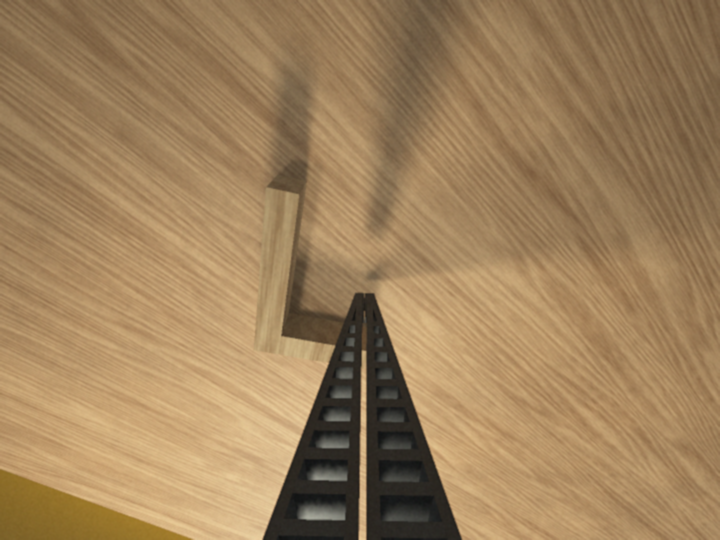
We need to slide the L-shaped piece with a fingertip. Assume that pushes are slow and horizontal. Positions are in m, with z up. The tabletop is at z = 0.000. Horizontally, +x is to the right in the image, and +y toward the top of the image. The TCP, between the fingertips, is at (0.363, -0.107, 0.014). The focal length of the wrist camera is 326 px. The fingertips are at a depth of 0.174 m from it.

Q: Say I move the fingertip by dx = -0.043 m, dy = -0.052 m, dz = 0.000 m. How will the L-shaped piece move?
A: It slides, and turns clockwise by about 25° (seen from above).
